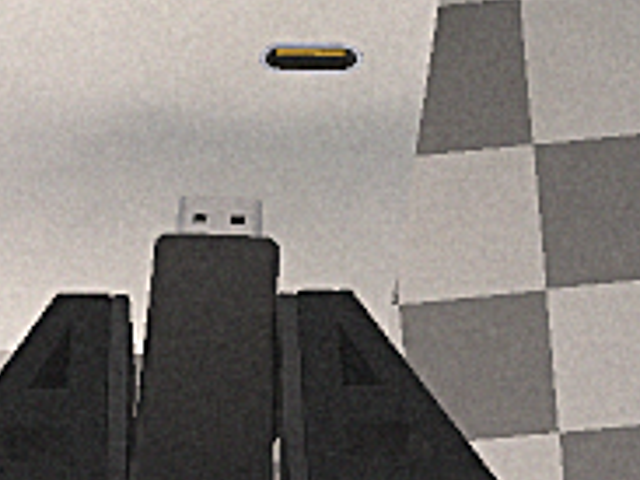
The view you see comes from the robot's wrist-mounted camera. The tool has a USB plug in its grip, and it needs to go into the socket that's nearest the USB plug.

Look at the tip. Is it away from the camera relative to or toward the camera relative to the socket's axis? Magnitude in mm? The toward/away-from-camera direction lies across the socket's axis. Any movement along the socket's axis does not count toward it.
10.2 mm away
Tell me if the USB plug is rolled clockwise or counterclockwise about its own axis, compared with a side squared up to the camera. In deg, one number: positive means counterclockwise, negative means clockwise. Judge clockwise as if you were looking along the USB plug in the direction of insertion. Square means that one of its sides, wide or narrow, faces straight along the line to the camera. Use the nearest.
+2
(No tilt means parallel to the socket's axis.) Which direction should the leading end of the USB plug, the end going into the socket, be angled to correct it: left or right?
left
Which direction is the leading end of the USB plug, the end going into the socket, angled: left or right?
right
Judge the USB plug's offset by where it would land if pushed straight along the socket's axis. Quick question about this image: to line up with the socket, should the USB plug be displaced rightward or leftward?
It should be displaced rightward.
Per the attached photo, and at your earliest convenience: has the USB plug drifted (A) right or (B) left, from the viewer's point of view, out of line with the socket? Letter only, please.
B
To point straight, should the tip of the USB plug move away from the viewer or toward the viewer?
toward
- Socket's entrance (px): (311, 58)
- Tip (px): (220, 203)
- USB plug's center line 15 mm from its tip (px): (212, 324)
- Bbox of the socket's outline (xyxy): [266, 46, 356, 69]
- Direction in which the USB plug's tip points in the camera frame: [0.06, -0.60, 0.80]
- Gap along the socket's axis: 9.6 mm
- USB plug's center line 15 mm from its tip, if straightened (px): (219, 334)
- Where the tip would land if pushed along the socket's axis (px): (221, 129)
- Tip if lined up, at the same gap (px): (315, 132)
